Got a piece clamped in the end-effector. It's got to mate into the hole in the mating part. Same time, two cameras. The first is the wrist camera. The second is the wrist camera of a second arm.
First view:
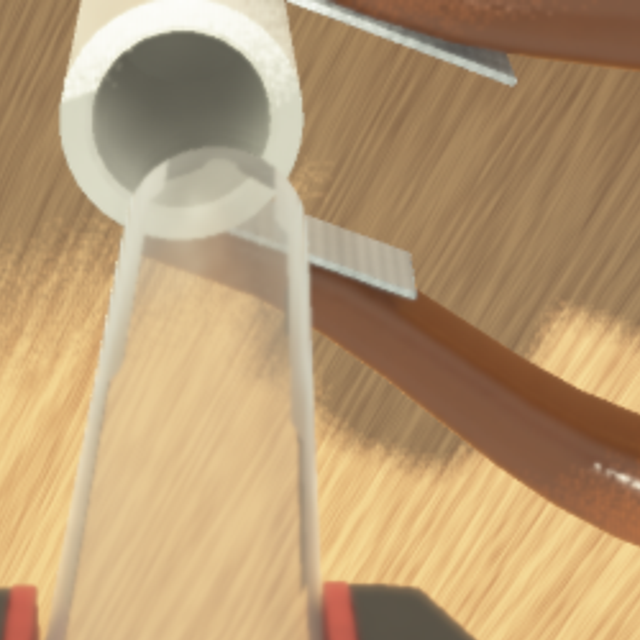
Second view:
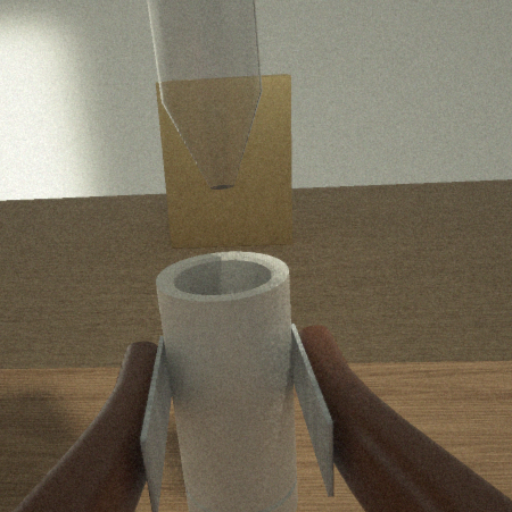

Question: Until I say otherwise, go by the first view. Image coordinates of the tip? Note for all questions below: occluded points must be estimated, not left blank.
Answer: [219, 178]

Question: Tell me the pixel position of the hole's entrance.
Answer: [181, 123]

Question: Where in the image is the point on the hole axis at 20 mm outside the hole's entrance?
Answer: [180, 187]

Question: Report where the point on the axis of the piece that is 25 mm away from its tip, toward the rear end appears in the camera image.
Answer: [212, 279]

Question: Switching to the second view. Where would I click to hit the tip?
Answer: [222, 187]

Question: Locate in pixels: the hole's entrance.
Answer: [222, 273]

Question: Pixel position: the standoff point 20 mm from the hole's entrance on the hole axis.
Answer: [212, 171]

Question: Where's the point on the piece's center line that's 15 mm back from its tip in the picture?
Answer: [212, 97]

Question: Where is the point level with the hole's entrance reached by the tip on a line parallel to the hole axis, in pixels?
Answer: [230, 280]

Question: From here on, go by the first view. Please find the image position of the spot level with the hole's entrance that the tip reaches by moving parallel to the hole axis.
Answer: [217, 122]

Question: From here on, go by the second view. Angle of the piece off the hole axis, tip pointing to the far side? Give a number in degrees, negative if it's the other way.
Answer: -2

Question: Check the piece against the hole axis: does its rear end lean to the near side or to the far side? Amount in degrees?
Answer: 2° to the far side

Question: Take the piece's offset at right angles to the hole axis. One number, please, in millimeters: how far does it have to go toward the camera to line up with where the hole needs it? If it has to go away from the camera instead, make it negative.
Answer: -3.6 mm

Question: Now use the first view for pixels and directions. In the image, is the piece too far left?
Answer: No

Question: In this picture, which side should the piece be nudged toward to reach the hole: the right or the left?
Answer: It should be nudged toward the left.
